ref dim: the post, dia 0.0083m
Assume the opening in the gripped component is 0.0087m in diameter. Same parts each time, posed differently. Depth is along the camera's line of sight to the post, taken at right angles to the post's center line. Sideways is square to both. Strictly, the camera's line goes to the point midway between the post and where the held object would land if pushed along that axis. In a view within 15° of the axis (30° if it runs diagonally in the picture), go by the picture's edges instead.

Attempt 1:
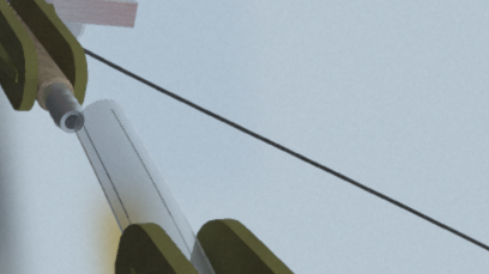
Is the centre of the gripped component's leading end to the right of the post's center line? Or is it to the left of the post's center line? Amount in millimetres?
6 mm right
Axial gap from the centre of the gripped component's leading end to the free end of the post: 2 mm

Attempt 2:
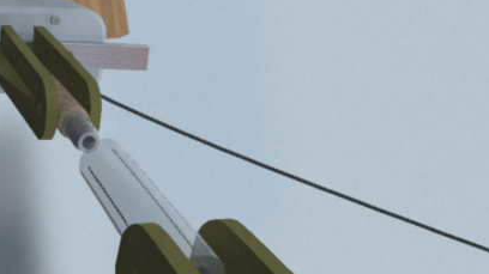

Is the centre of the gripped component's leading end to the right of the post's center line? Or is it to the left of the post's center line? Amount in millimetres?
0 mm

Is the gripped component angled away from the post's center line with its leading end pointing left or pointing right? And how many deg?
0 degrees
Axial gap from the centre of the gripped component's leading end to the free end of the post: 13 mm

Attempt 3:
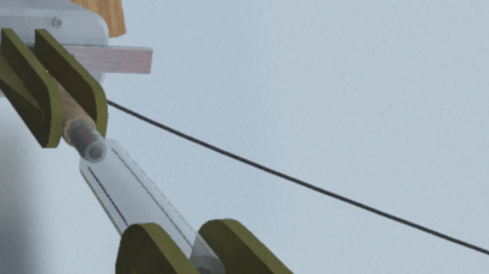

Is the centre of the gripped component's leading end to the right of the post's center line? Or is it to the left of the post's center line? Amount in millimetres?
0 mm

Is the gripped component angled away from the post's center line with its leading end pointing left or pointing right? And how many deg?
0 degrees
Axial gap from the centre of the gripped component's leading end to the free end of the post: 6 mm

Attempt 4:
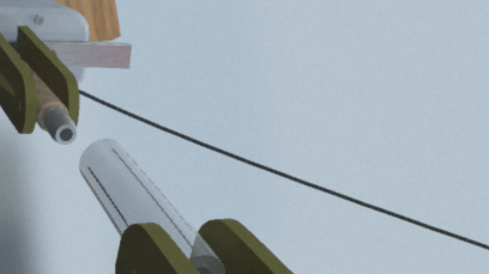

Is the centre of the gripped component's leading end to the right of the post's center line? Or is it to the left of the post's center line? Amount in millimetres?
5 mm right

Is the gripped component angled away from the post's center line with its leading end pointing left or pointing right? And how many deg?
0 degrees
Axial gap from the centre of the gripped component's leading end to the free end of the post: 20 mm

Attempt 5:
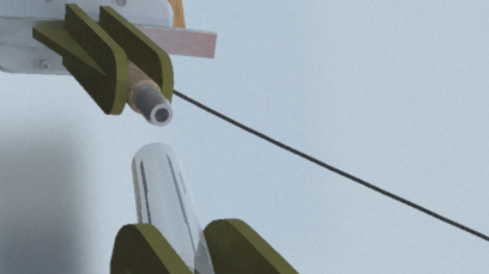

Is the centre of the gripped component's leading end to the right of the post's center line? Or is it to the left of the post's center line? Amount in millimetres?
1 mm left

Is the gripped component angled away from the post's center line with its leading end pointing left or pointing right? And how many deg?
12 degrees right
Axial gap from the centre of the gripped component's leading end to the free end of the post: 4 mm

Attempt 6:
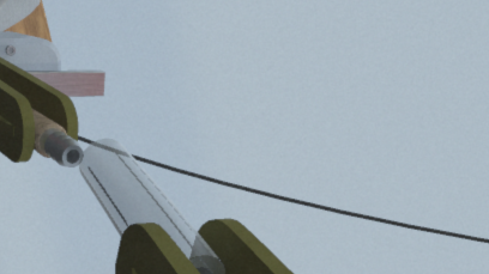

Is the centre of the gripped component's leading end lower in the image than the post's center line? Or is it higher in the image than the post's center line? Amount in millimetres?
3 mm higher

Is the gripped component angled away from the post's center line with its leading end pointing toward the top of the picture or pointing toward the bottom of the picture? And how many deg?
10 degrees up
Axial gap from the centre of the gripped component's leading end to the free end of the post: 8 mm
